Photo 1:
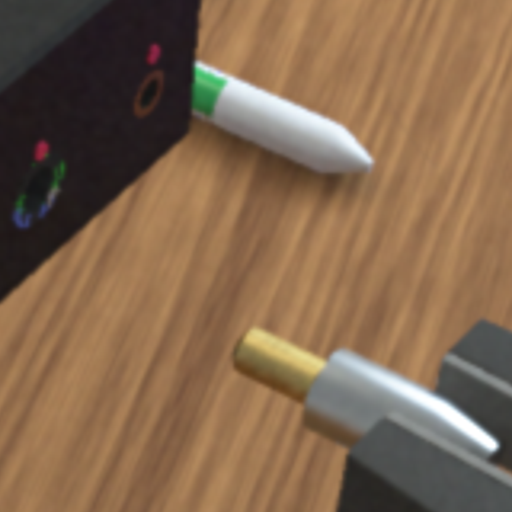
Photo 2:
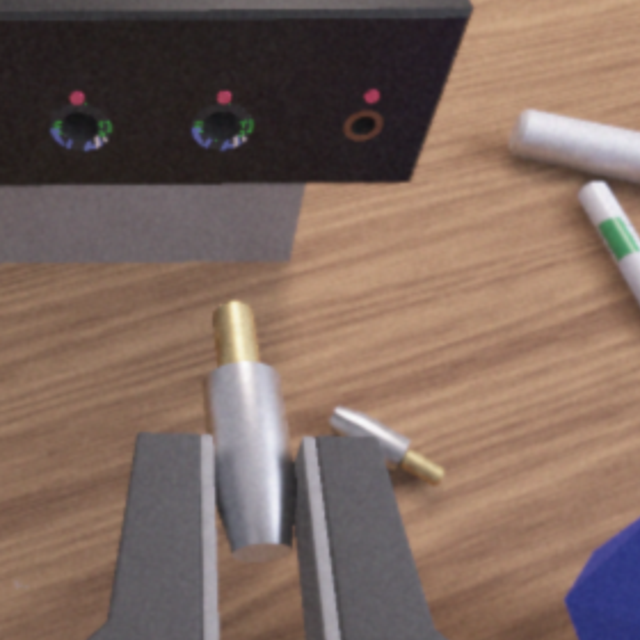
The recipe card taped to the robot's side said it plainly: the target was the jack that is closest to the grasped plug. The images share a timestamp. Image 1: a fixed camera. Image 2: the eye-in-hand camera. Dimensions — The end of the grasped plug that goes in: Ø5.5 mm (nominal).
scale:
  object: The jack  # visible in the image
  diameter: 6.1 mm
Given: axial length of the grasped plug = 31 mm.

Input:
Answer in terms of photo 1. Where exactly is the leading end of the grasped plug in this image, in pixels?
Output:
[241, 346]
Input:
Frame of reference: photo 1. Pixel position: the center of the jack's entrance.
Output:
[38, 190]
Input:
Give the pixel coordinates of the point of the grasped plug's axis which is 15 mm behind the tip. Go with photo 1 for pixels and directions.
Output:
[357, 403]
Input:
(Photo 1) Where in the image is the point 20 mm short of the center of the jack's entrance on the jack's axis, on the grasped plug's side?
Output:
[181, 264]
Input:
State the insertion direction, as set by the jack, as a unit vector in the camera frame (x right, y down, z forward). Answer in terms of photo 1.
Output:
[-0.78, -0.48, 0.40]
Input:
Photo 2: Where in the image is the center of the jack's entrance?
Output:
[221, 126]
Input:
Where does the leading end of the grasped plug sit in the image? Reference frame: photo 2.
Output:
[231, 309]
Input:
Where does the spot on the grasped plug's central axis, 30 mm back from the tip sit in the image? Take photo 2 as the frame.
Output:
[260, 539]
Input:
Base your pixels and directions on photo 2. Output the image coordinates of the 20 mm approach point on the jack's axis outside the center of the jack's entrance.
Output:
[230, 224]
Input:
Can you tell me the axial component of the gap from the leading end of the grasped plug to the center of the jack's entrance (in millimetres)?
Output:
28.7 mm
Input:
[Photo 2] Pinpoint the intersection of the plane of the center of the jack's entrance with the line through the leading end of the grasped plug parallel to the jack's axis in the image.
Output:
[219, 162]
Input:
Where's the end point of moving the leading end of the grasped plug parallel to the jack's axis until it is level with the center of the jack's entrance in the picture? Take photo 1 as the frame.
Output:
[37, 239]
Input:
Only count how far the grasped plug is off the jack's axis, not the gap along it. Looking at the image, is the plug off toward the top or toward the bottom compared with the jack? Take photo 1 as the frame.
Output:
It's off toward the bottom of the image.
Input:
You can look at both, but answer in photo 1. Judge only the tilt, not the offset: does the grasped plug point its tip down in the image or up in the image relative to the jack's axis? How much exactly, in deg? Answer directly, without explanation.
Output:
Down, 1°
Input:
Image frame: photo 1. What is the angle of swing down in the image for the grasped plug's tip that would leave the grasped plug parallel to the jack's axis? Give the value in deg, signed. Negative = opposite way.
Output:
-1
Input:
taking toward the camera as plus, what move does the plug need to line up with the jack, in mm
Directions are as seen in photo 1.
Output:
+5.7 mm
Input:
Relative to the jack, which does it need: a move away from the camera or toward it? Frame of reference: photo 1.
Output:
toward
